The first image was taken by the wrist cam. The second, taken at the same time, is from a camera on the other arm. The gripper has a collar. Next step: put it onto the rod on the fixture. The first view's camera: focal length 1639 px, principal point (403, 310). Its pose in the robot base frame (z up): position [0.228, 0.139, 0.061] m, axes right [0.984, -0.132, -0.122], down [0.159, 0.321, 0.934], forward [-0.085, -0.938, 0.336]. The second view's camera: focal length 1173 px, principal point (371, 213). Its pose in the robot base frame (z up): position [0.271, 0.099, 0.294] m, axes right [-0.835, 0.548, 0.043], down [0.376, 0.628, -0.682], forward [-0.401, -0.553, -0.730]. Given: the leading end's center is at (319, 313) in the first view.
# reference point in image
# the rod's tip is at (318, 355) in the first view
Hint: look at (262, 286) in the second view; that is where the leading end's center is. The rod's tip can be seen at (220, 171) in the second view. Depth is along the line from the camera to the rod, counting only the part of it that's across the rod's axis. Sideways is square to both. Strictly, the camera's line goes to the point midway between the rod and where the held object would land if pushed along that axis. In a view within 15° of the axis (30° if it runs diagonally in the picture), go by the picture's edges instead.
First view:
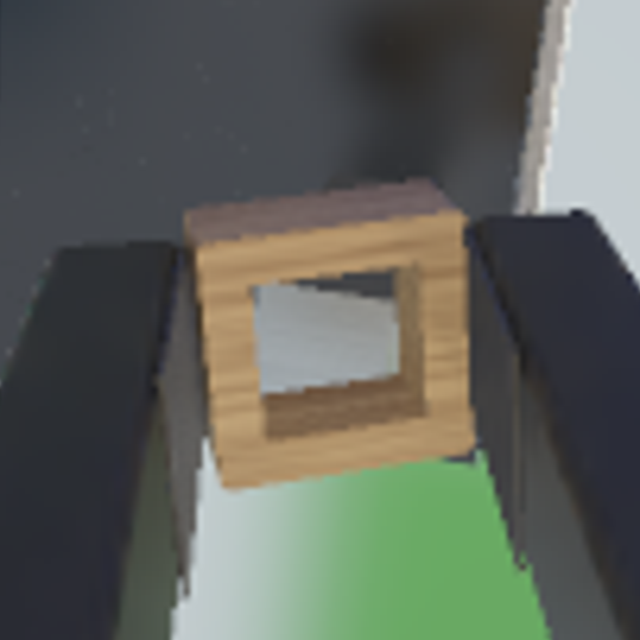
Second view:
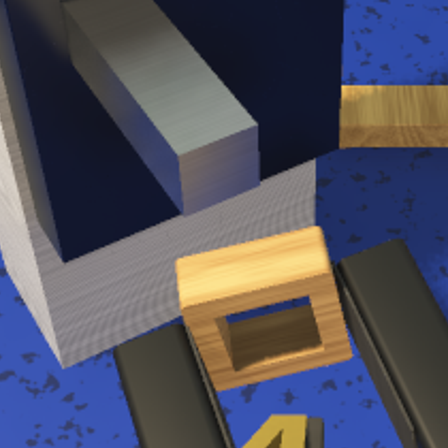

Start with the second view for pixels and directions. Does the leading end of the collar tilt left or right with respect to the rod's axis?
Right

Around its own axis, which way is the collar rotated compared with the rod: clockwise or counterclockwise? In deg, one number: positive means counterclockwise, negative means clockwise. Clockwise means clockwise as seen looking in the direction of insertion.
10

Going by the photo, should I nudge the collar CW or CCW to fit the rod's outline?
Nudge it 10° CW.

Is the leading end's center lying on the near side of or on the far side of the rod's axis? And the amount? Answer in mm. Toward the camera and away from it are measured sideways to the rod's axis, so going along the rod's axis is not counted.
10.8 mm to the far side

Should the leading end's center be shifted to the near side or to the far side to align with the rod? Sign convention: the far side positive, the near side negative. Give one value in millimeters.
-10.8

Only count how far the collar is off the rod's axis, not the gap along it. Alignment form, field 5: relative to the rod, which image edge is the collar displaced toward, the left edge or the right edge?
Left edge

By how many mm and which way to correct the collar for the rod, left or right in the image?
7.0 mm right

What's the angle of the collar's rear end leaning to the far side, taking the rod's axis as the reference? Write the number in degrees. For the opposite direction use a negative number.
-9

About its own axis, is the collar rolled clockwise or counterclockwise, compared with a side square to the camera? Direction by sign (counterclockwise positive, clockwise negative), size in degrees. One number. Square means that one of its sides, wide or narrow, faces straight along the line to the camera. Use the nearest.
5
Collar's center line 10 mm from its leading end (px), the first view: (338, 348)
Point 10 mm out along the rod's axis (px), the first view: (302, 385)
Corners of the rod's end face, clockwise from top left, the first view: (257, 280), (393, 302), (377, 428), (245, 406)
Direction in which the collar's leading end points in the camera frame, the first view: [-0.24, -0.36, 0.90]
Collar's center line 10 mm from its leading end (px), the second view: (269, 328)
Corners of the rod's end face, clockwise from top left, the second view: (178, 155), (257, 124), (259, 185), (184, 217)
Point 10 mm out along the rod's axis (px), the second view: (246, 204)
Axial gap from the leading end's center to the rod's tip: 19.6 mm
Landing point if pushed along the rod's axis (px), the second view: (213, 221)
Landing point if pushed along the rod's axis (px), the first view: (349, 260)
